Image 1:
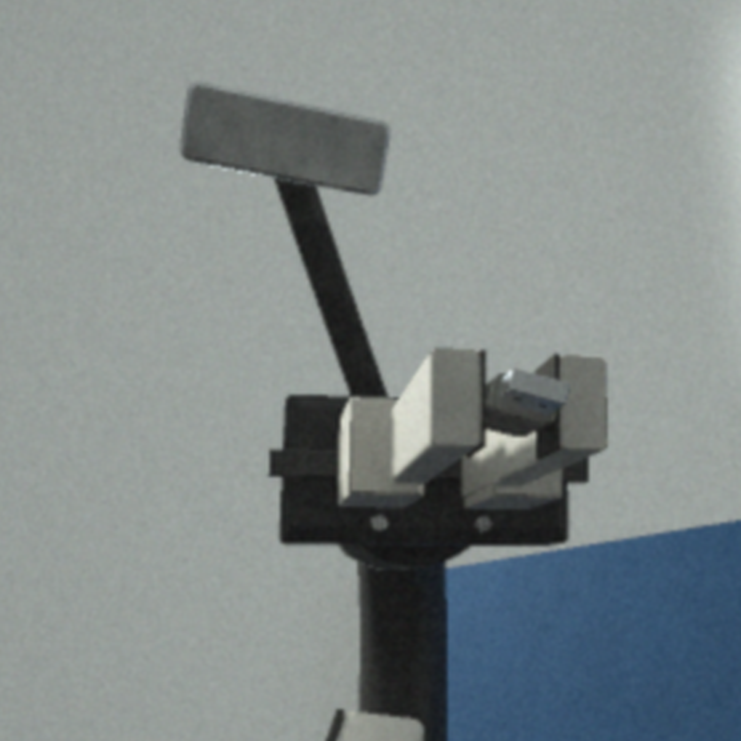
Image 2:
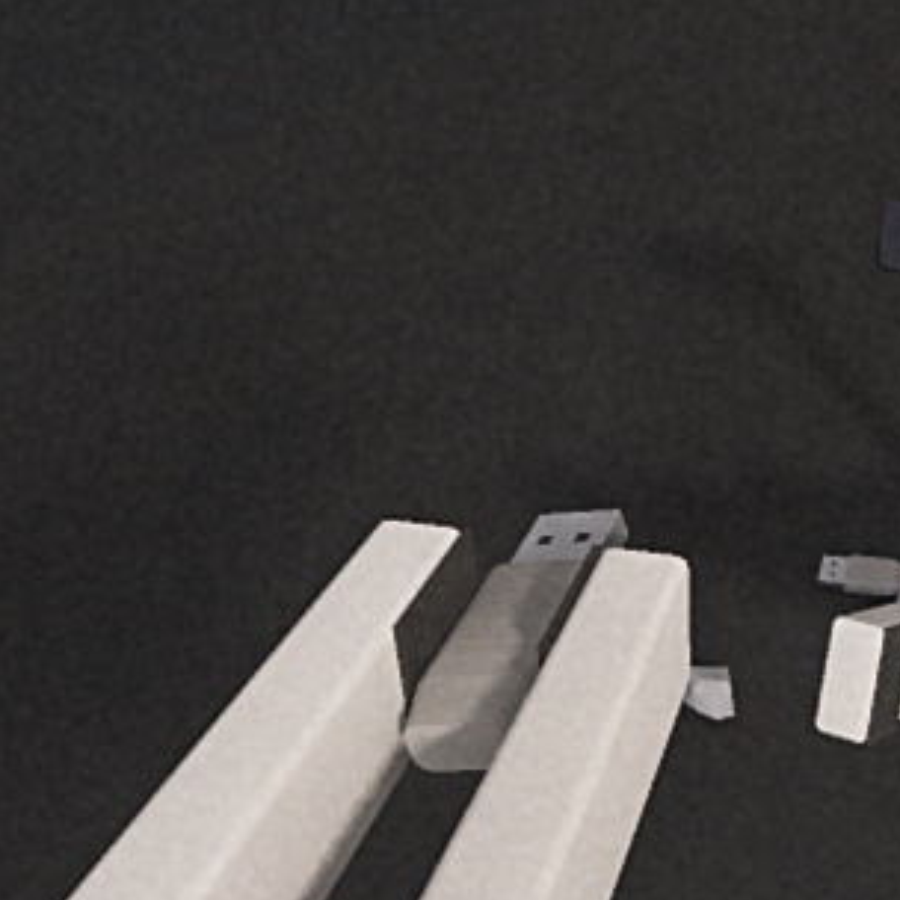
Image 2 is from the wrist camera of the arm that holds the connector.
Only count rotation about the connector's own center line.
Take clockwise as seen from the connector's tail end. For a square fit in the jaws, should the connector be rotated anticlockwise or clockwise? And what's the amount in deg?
13 deg clockwise
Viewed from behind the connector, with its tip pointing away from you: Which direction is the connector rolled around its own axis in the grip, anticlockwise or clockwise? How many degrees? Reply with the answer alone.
13 deg anticlockwise
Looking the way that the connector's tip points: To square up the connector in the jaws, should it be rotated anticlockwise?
No
